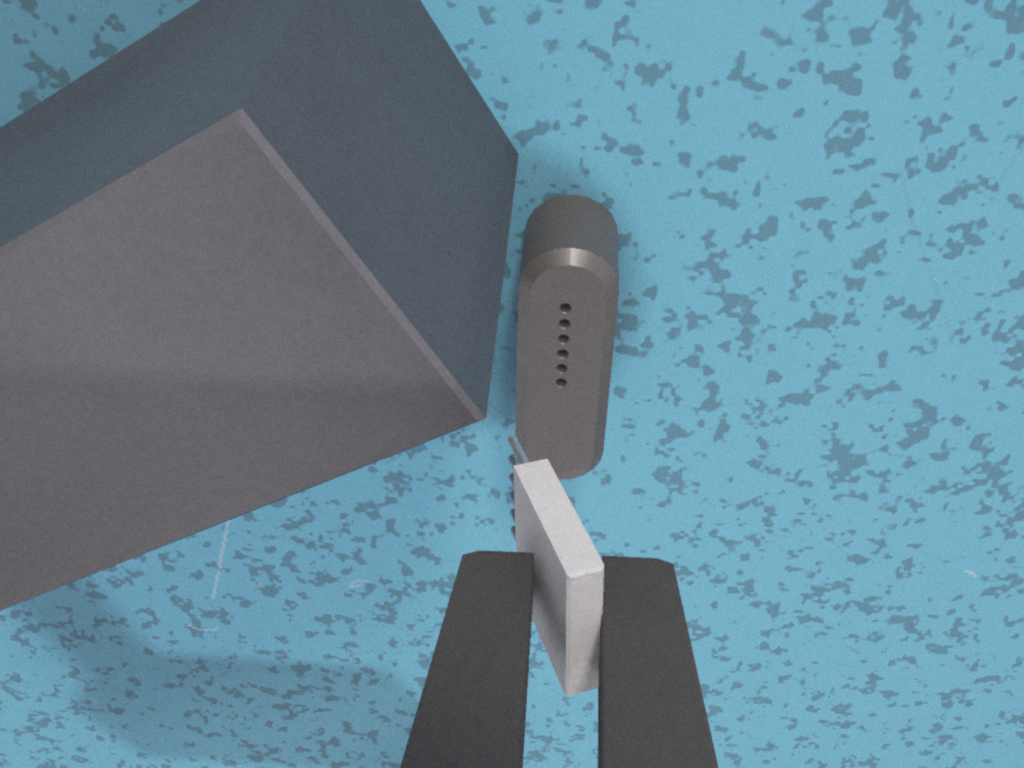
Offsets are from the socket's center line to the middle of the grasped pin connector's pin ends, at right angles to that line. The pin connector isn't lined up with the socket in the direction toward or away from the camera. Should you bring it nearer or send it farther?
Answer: Farther
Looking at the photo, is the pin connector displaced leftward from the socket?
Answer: Yes
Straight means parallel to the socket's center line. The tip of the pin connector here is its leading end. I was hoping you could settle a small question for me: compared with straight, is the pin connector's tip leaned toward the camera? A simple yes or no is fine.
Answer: No
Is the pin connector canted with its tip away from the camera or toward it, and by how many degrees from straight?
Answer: Tip away from the camera, 7°
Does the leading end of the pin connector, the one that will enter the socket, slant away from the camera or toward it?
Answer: away
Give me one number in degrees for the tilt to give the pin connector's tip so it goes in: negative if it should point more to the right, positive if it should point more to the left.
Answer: -20°
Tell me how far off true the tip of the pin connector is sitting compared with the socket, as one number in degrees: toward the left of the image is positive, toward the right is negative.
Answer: 20°
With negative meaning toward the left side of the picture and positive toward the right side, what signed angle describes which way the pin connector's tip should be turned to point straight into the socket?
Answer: +20°
